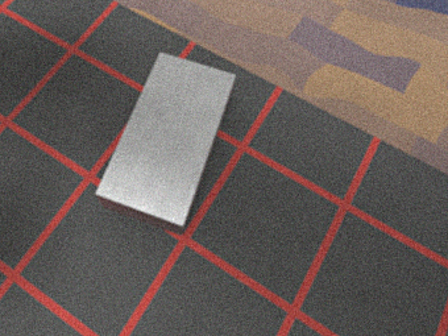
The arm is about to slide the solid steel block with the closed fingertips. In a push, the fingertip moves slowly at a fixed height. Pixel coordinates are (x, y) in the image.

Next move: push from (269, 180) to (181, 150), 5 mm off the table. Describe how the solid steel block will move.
It slides along with almost no turn.
